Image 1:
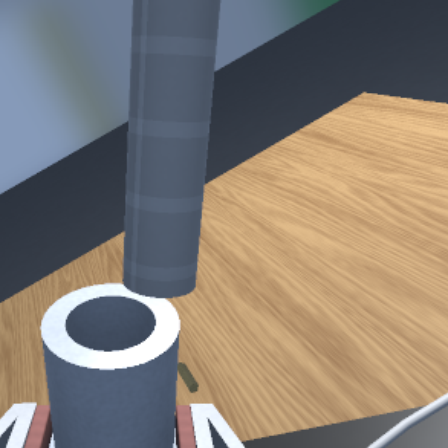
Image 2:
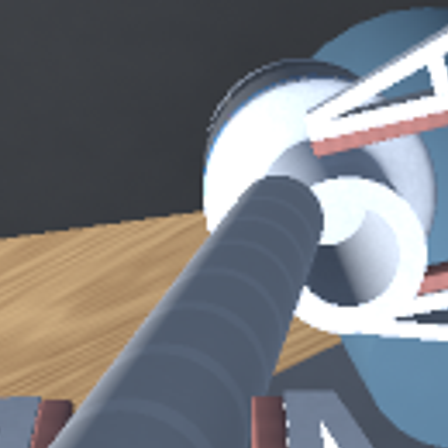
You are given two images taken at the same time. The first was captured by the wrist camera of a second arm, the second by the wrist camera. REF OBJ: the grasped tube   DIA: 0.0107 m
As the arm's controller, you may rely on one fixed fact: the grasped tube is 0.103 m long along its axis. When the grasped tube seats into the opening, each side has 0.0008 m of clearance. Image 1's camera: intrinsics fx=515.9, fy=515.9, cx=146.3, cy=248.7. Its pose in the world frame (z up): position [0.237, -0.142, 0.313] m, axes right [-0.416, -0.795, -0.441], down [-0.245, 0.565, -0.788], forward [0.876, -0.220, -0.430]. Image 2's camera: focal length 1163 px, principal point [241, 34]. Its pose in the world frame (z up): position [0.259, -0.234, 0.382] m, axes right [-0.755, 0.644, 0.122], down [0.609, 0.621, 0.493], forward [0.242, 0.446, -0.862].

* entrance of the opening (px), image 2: [347, 255]
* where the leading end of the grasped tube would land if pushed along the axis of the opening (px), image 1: [158, 293]
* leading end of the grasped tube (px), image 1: [159, 282]
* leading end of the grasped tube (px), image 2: [278, 220]
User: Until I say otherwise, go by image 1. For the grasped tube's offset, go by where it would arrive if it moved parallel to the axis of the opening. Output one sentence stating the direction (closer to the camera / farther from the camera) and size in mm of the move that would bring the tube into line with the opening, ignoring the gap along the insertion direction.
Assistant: Move it 7 mm closer to the camera.
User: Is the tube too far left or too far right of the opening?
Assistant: right
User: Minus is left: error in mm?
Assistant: 7 mm
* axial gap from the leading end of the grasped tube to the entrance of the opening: 2 mm
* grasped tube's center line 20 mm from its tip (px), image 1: [167, 145]
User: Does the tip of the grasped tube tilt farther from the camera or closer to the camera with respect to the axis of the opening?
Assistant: closer
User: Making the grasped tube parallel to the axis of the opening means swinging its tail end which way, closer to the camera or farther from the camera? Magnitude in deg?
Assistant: 9.7° closer
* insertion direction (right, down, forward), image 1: [-0.01, 0.87, 0.49]
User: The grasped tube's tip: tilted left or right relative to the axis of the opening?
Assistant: left
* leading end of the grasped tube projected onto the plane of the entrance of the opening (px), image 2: [277, 216]
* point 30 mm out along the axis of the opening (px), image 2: [384, 337]
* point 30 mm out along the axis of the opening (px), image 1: [103, 99]
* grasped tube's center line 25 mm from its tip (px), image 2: [247, 278]
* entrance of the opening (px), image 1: [110, 321]
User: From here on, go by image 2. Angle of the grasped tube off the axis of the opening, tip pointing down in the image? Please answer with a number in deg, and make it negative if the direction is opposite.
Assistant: -0.1
